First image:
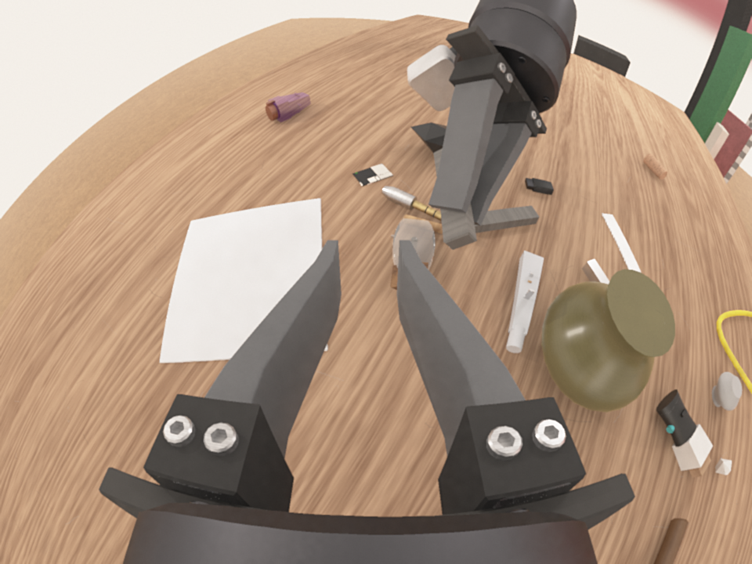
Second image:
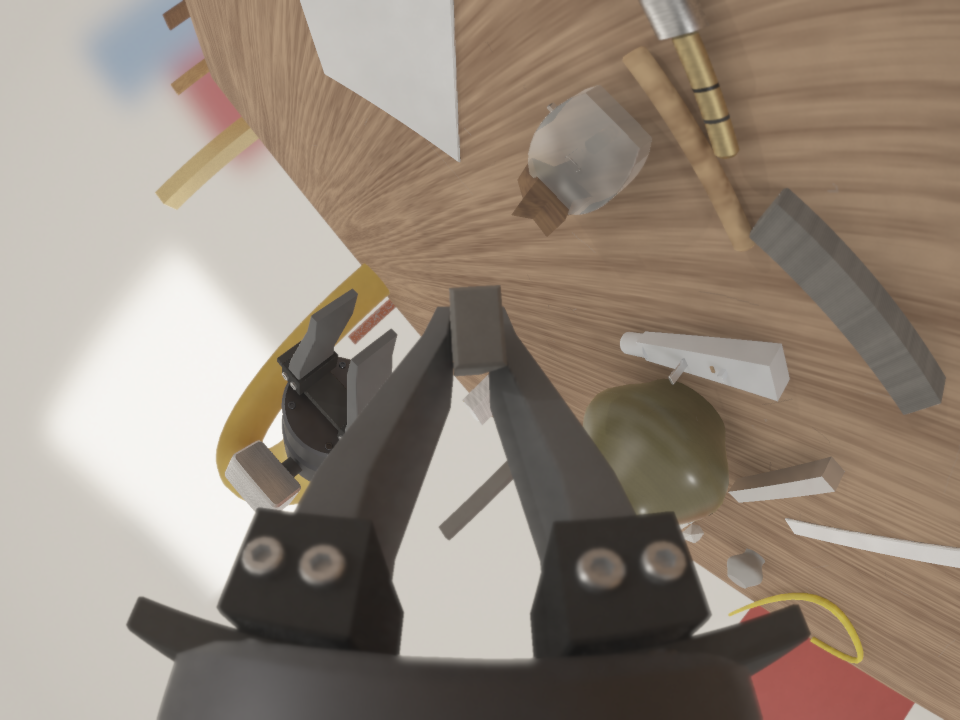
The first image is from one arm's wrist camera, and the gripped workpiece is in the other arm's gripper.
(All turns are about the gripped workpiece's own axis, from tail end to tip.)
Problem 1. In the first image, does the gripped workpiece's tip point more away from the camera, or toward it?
Toward
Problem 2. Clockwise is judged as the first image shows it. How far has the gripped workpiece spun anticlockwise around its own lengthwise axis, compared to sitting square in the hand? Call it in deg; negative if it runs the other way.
-4
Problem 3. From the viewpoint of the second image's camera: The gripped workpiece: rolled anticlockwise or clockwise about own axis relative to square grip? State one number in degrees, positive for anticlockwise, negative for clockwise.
4
